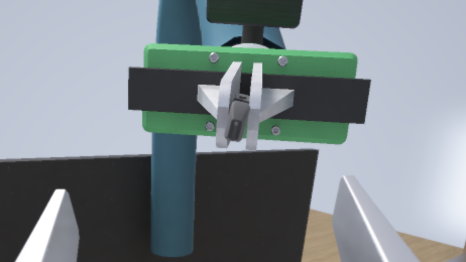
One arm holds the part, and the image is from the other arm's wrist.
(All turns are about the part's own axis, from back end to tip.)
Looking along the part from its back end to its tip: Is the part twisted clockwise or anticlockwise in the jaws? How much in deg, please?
9.9° anticlockwise

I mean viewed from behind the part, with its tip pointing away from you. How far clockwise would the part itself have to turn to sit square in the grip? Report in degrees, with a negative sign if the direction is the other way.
9.9

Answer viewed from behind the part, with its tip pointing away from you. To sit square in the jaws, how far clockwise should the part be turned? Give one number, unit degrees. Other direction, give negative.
9.9
